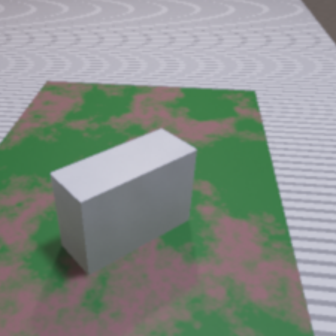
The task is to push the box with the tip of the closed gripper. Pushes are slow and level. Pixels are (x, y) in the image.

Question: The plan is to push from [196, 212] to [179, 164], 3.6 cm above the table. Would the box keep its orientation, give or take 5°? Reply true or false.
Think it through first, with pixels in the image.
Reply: In the image, it goes mostly up.
The center of mass is at [126, 199]. Projected to the push's height, it's at [126, 182].
The push's line passes right of the center of mass.
Pushing up, right of the center of mass, turns it counterclockwise.
Answer: false
